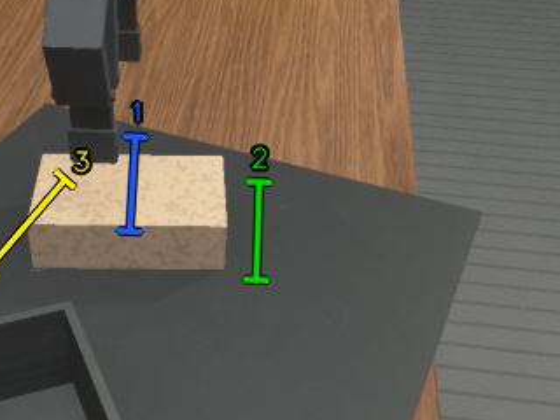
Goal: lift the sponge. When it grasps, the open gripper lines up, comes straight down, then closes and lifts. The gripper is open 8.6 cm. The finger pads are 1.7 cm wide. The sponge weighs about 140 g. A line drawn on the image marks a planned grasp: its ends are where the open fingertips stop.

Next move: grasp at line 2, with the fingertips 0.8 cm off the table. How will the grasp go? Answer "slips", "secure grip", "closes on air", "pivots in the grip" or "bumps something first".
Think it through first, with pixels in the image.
Open fingertips: [256, 280] and [259, 182]
Way in: clear.
Between the pads: nothing. They close 0.7 cm to the side of it.
Answer: closes on air
